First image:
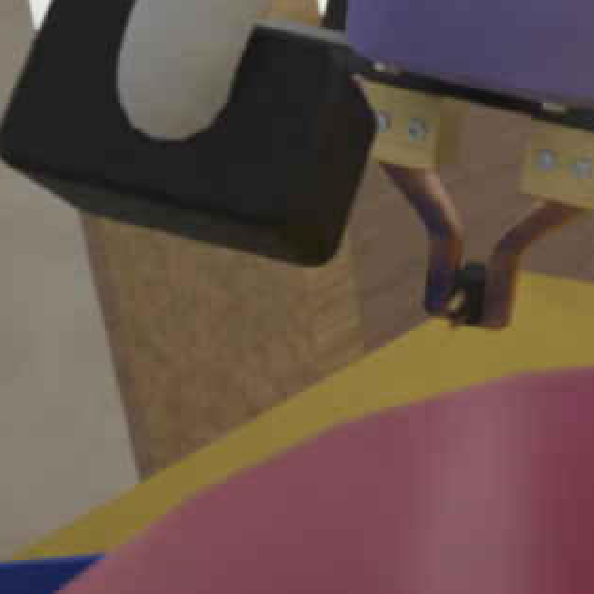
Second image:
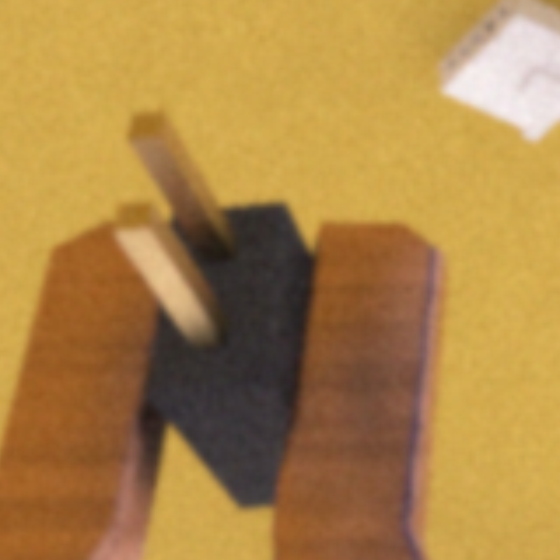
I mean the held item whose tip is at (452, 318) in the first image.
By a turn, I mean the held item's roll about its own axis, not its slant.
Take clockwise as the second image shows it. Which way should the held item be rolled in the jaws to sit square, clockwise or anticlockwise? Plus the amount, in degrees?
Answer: 5° clockwise
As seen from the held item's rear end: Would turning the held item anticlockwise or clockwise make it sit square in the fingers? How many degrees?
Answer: 5° anticlockwise
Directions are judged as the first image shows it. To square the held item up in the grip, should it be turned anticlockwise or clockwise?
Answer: clockwise
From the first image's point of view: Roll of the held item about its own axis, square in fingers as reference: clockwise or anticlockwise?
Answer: anticlockwise
